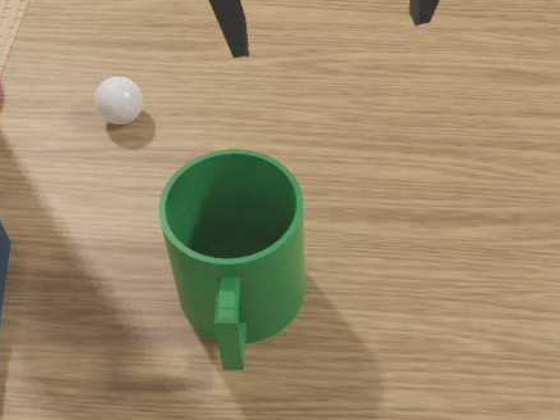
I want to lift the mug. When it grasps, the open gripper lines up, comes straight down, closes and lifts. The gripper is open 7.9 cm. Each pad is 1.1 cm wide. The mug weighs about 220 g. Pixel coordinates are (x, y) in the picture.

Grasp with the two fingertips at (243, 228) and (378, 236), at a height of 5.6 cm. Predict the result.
It's held firmly, and lifts cleanly.
